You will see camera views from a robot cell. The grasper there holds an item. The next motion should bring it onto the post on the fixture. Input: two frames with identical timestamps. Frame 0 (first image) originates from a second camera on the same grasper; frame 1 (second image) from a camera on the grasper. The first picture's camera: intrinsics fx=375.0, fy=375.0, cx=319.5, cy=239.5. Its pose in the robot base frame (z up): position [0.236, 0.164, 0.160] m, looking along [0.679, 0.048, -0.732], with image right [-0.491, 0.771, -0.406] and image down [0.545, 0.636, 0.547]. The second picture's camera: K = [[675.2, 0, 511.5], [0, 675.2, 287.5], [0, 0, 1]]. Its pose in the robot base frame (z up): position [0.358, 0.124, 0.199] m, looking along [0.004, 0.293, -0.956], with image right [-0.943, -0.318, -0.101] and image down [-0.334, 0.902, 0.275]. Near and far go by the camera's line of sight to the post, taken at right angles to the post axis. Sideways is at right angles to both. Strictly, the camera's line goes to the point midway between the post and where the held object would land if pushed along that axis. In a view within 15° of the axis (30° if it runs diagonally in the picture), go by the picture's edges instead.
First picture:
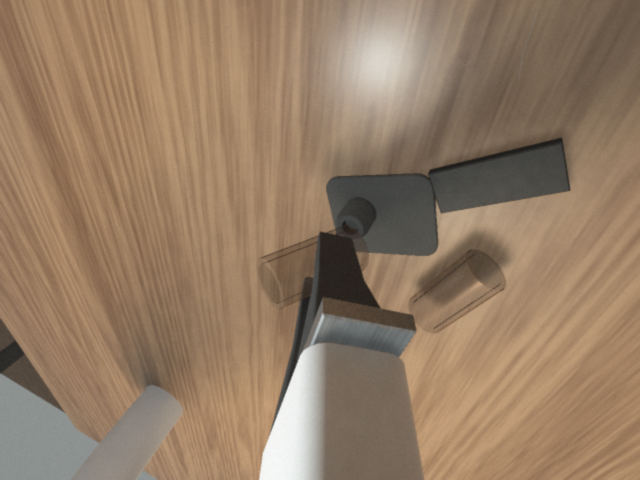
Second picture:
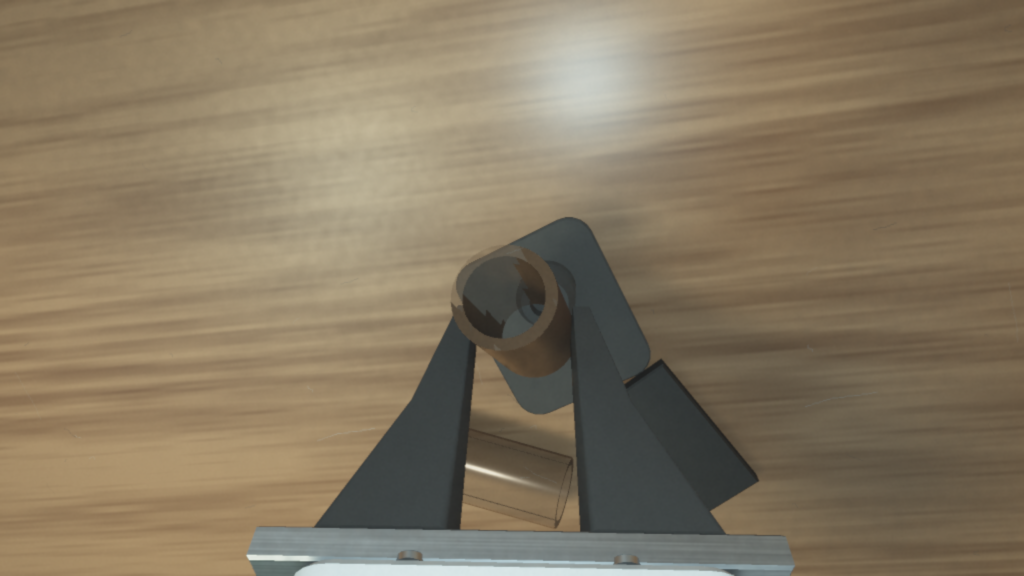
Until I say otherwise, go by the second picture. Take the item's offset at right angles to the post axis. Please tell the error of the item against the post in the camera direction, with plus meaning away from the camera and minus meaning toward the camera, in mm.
+6 mm
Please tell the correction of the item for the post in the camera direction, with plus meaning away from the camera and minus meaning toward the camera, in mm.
-6 mm
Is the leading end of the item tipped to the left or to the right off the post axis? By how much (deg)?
right, 10 deg
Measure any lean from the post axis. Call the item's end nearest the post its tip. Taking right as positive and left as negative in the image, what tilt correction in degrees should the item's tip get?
-10°
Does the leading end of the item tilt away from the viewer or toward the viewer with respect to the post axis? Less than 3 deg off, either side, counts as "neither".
away
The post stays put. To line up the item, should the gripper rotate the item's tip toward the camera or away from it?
Rotate the tip 29° toward the camera.
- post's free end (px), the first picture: [350, 227]
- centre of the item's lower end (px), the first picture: [353, 248]
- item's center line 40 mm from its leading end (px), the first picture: [278, 280]
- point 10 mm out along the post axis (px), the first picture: [342, 238]
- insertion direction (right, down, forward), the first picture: [0.41, -0.55, 0.73]
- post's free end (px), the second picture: [544, 303]
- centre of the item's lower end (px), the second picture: [534, 335]
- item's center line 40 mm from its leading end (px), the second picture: [507, 301]
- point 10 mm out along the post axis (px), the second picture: [542, 314]
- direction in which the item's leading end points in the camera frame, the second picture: [0.18, 0.25, 0.95]
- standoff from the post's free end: 10 mm
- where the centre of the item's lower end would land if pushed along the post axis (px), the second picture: [537, 323]
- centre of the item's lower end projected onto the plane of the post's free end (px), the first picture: [360, 236]
